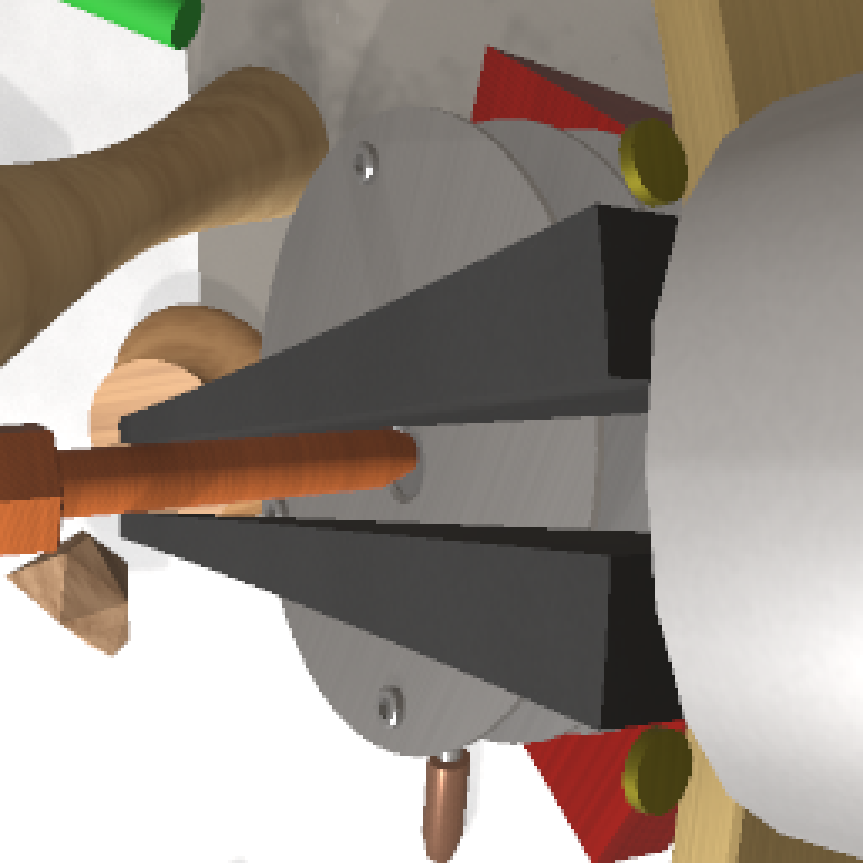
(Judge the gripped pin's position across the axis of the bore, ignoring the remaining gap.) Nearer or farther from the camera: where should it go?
farther
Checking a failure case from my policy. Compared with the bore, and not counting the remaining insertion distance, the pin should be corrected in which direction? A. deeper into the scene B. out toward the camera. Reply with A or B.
A
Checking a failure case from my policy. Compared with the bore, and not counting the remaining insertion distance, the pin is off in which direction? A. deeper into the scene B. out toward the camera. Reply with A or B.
B
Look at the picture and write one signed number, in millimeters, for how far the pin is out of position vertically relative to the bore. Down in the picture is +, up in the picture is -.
-1.7 mm
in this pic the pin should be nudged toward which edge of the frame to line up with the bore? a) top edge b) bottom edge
b
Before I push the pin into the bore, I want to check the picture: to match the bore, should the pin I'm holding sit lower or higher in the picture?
lower
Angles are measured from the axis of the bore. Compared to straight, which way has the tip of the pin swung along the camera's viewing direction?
Toward the camera
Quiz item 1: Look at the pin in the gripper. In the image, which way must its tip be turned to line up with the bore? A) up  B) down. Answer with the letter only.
B
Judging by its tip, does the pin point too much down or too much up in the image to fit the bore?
up
